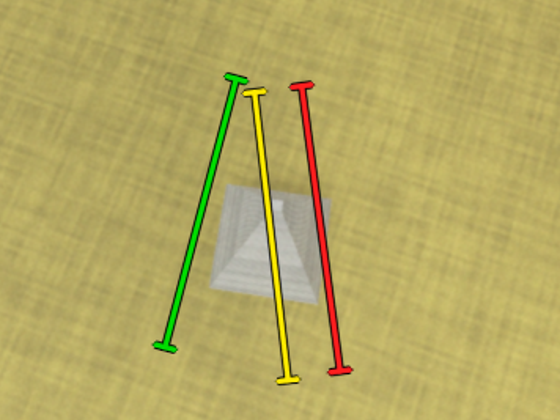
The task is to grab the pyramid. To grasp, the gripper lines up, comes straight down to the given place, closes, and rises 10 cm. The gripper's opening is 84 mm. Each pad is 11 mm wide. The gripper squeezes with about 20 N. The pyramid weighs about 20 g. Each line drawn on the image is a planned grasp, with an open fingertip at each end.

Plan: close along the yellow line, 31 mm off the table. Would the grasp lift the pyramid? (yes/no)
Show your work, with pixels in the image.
Open fingertips: [254, 92] and [288, 380]
Way in: clear.
The fingers overlap it by 16 mm from their tips.
Width at the pads: 14 mm
Once gripped, the pads press on it about 25° from head-on.
Weight: about 20 g
Center of mass: [272, 234], 1 mm horizontally from the middle of where it's gripped
The pads can hold that.
Answer: yes
